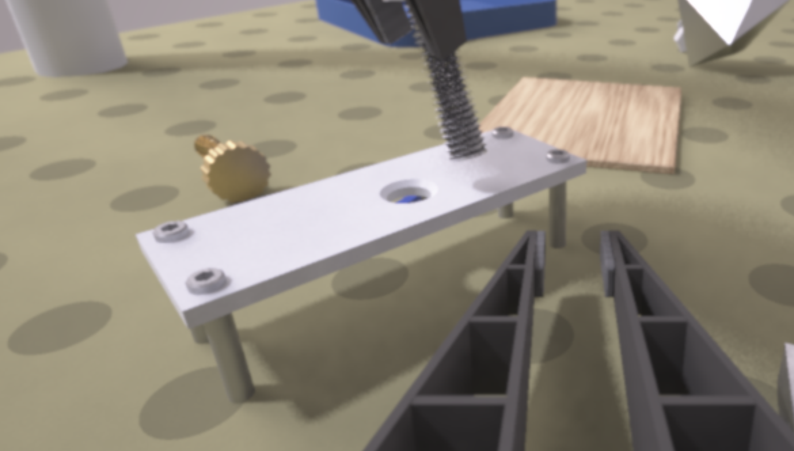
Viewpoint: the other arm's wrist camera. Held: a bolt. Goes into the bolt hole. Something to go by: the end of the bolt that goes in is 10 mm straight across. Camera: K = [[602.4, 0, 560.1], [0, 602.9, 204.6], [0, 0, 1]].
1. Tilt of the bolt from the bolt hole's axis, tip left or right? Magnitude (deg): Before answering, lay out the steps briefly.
Tip at [468, 156]
20 mm back along its center line: [445, 73]
If it were straight, that would be at [463, 73]
The difference has a component of 16.5 px left
At about 4.45 px/mm, that's 16.5 / 4.45 = 3.7 mm
Its back end leans asin(3.7 / 20) = 11° that way, so its tip points right
=> 11 deg right

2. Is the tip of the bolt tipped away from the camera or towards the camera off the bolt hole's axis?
towards

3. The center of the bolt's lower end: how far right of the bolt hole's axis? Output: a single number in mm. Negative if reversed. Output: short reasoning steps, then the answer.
Tip at [468, 156], bolt hole at [408, 190]
Gap along the axis ≈ 7.8 mm
Pushed straight in, it lands at [470, 186]
Its miss has a component of 62.2 px right
Scale that way ≈ 4.2 px/mm
Offset = 62.2 / 4.2 = 14.8 mm
=> 14.8
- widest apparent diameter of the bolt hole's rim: 46 px
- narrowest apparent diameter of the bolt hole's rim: 19 px
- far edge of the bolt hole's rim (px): [408, 181]
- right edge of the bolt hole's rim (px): [431, 188]
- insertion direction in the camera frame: [-0.01, 0.89, 0.46]
